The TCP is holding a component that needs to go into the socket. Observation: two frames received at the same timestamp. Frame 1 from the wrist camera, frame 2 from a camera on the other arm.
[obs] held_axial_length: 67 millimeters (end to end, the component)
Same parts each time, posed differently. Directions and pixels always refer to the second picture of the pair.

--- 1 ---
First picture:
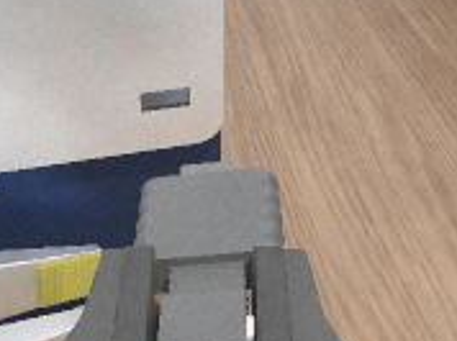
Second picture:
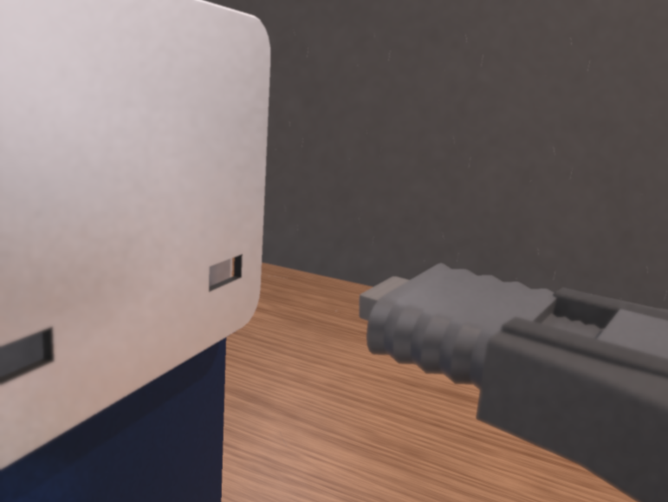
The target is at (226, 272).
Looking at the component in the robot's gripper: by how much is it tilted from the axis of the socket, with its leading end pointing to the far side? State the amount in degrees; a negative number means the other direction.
14

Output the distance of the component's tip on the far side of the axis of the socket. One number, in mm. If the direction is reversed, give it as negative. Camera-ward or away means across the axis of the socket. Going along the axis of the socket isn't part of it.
4.3

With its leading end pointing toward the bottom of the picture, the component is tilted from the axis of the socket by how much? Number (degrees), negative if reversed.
-5

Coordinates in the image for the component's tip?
(376, 295)

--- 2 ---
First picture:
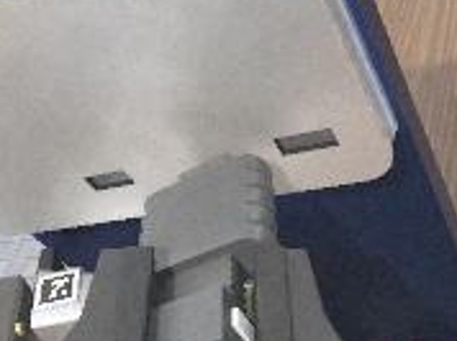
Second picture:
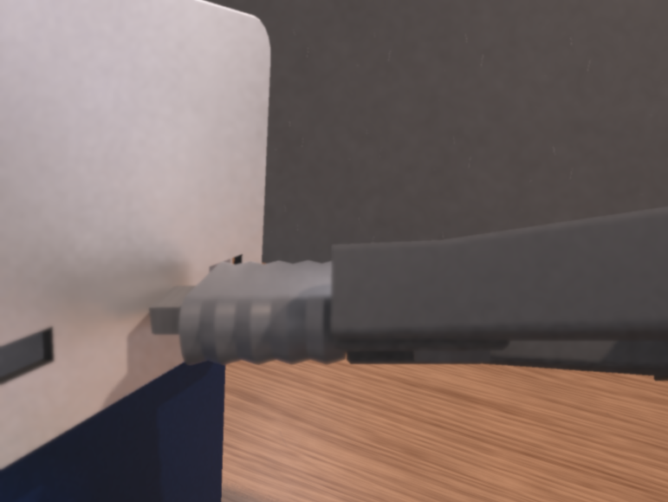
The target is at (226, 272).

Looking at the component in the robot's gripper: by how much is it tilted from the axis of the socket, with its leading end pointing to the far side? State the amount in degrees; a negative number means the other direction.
-14

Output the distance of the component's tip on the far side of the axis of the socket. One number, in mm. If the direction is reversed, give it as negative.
-26.8

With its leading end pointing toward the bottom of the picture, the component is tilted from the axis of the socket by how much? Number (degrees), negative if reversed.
12

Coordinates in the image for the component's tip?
(162, 309)
